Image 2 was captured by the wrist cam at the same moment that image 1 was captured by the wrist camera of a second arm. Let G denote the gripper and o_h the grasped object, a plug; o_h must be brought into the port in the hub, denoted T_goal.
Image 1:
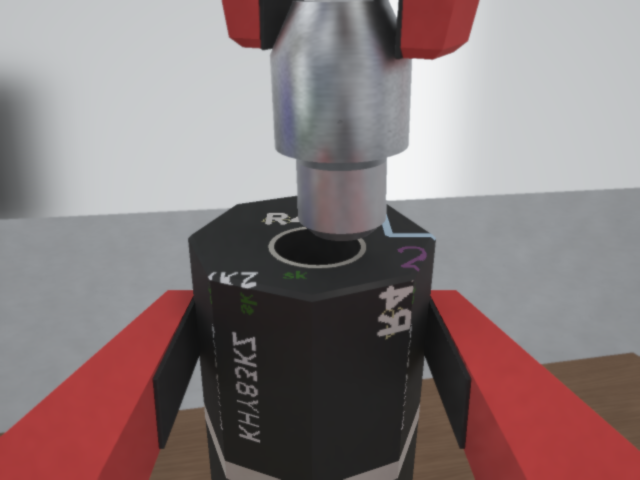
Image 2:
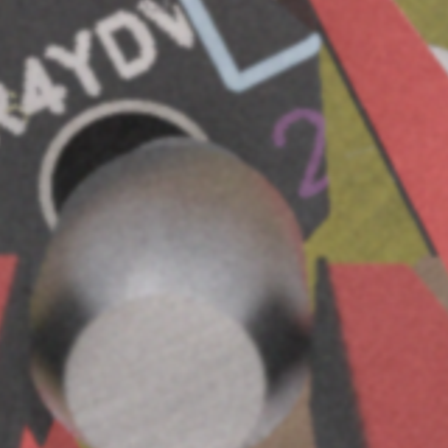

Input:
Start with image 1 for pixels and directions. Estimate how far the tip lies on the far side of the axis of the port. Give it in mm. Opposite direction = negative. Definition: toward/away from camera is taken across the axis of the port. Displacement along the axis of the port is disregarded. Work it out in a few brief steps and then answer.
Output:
Image 1: tip at (342, 228), port at (317, 245)
Image 2: tip at (182, 206), port at (132, 188)
Let g be the gap along the axis, d the offset away from image 1's camera, and s the offset to the right in image 1
s ≈ 4.0 mm
In image 1 it looks 2.8 mm out along the axis: 0.91 g + 0.43 d - 0.01 s = 2.8
In image 2 it looks 1.1 mm out along the axis: 0.34 g - 0.8 d - 0.49 s = 1.1
Solving: g = 4.1 mm, d = -2.1 mm
Answer: -2.1
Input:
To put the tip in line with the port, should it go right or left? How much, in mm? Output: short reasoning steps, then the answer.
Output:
Tip at (342, 228), port at (317, 245)
Gap along the axis ≈ 4.1 mm
Pushed straight in, it lands at (341, 251)
Its miss has a component of 24.2 px right
Scale that way ≈ 5.98 px/mm
Offset = 24.2 / 5.98 = 4.0 mm
Answer: 4.0 mm left
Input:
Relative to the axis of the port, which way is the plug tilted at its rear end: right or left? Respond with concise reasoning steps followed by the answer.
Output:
Tip at (342, 228)
30 mm back along its center line: (340, 33)
If it were straight, that would be at (346, 33)
The difference has a component of 5.9 px left
At about 7.07 px/mm, that's 5.9 / 7.07 = 0.8 mm
Its rear end leans asin(0.8 / 30) = 2° that way, so its tip points right
Answer: left
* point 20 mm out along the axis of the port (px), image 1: (317, 128)
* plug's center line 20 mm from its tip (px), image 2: (173, 299)
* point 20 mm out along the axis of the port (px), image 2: (123, 276)
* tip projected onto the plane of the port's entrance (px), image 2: (182, 190)
